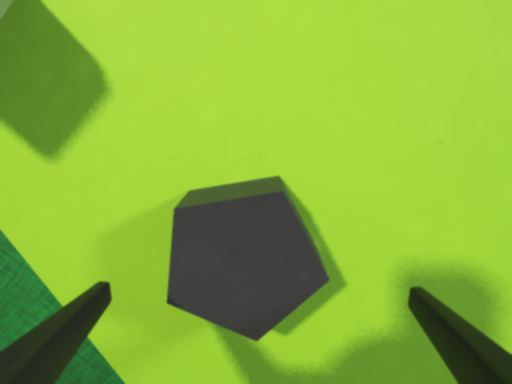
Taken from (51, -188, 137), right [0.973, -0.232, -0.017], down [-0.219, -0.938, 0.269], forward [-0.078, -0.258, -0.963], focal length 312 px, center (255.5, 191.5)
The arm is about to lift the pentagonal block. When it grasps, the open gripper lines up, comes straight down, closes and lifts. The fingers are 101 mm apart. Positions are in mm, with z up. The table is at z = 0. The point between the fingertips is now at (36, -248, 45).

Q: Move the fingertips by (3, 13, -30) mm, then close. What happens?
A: It's held firmly, and lifts cleanly.

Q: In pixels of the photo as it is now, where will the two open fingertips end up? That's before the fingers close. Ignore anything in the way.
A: (140, 221) and (380, 225)
